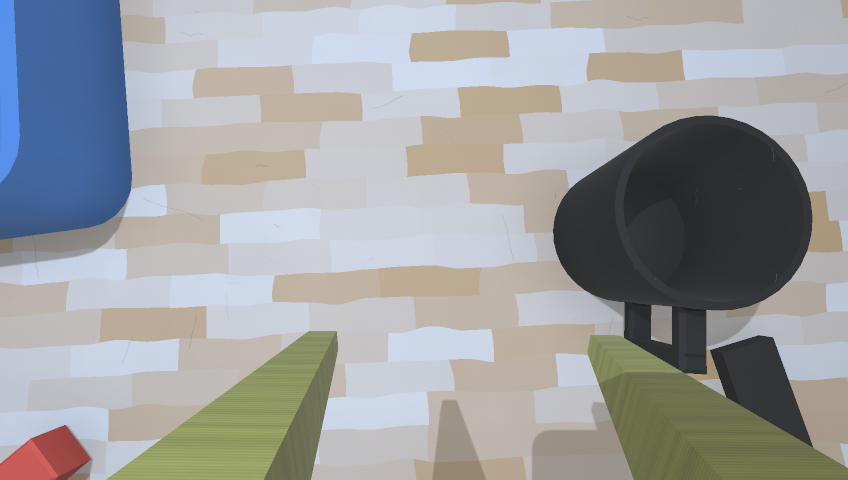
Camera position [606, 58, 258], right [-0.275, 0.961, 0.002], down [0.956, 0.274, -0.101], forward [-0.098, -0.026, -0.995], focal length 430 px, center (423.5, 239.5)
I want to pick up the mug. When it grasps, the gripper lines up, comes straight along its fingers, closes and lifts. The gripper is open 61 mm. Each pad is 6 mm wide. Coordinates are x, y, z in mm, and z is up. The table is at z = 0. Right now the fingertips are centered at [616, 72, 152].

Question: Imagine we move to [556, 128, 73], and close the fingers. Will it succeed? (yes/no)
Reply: yes

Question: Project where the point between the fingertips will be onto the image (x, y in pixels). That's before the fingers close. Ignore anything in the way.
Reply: [609, 217]

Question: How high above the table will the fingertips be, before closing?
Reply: 73 mm

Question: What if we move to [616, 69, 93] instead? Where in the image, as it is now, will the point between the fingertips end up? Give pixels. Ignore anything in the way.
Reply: [443, 319]

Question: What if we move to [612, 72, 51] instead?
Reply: [446, 303]

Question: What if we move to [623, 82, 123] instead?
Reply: [482, 360]

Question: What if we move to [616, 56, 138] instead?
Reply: [405, 317]

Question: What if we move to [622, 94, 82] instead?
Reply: [496, 346]

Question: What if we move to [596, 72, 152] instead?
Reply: [485, 260]

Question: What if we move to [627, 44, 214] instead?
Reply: [226, 456]
